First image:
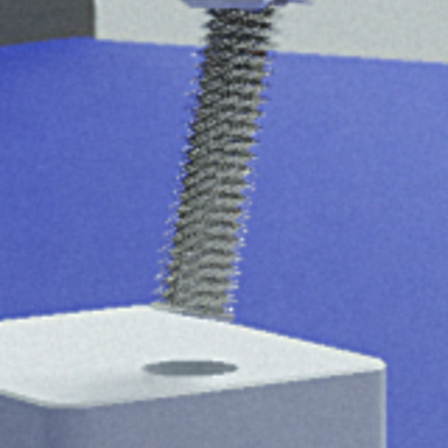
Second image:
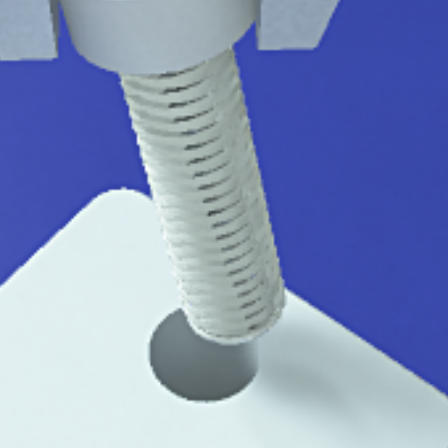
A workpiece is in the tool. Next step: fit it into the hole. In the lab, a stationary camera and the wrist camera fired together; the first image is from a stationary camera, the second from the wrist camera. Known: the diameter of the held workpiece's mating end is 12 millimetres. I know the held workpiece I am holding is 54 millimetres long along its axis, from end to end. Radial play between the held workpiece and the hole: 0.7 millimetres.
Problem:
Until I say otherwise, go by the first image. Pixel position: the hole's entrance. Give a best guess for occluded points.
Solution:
[189, 368]
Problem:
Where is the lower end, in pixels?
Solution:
[191, 315]
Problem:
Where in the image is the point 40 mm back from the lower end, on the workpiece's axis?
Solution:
[241, 21]
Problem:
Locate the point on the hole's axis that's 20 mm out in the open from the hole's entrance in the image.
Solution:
[188, 222]
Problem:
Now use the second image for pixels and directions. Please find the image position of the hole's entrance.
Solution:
[205, 351]
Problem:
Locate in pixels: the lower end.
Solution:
[235, 305]
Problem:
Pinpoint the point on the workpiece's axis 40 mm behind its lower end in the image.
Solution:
[171, 40]
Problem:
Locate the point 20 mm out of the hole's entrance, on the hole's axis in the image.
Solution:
[204, 255]
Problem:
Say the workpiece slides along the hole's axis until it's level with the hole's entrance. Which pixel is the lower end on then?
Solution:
[234, 341]
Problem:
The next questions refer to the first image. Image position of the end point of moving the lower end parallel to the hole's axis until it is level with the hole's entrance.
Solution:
[191, 373]
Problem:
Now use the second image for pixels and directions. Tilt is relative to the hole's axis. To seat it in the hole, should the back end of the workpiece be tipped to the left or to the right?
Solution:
right
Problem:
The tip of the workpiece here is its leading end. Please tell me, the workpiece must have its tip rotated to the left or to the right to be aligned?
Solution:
To the left.
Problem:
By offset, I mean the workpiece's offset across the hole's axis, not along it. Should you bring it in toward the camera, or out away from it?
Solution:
In toward the camera
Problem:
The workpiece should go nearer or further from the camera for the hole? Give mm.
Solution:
Nearer, 1.4 mm.
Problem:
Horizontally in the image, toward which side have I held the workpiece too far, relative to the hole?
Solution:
The right.
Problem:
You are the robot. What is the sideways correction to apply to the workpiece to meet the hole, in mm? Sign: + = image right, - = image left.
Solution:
-3.5 mm
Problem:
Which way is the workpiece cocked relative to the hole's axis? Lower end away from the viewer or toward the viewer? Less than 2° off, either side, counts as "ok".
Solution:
toward
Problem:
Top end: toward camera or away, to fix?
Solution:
toward
